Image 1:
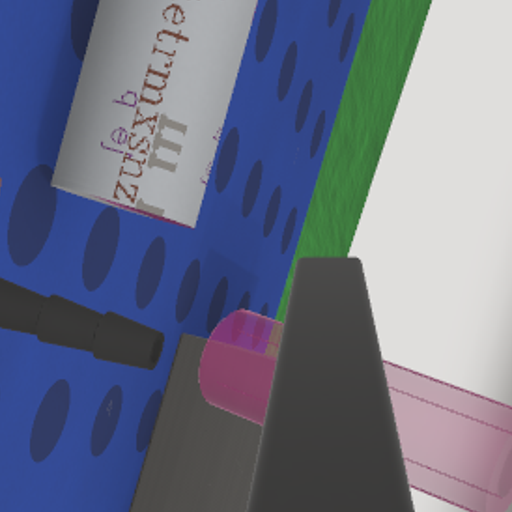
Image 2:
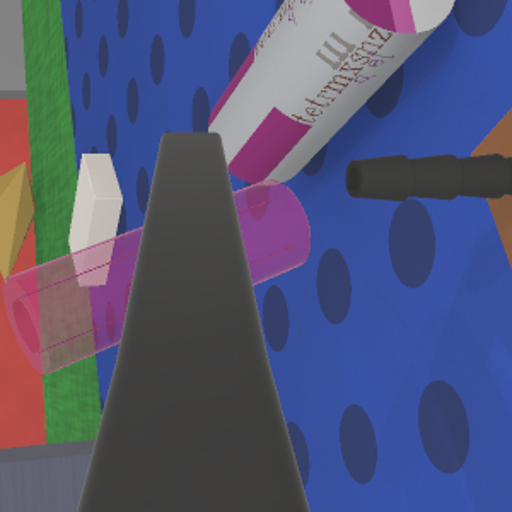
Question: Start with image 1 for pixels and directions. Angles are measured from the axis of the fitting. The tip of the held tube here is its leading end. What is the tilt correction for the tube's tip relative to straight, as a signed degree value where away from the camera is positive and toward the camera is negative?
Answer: -19°
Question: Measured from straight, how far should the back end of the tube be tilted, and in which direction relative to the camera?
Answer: 19°, away from the camera
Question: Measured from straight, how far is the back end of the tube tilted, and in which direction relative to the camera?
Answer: 19°, toward the camera
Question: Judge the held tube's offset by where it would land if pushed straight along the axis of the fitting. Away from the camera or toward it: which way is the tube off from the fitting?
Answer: toward
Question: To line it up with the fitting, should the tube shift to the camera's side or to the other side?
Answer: the other side
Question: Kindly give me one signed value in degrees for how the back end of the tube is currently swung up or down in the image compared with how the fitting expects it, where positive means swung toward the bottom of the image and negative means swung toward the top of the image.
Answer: +4°
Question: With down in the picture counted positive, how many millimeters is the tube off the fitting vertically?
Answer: -1.6 mm
